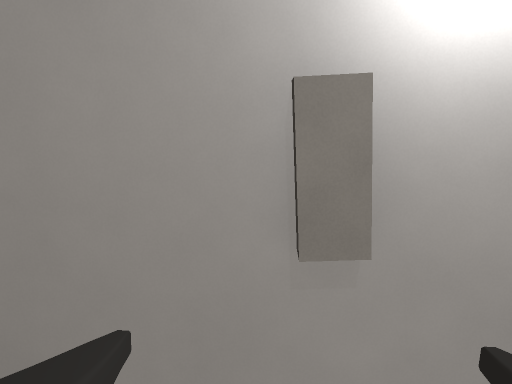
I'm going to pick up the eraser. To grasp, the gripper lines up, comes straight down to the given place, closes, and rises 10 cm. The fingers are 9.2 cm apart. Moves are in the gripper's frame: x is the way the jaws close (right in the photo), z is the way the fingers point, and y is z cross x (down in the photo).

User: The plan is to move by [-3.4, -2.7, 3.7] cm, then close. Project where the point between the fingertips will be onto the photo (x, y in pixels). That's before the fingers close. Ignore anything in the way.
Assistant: [198, 212]

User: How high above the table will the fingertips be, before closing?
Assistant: 0.4 cm

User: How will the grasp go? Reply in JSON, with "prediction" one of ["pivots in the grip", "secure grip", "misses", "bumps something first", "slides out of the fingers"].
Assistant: {"prediction": "bumps something first"}
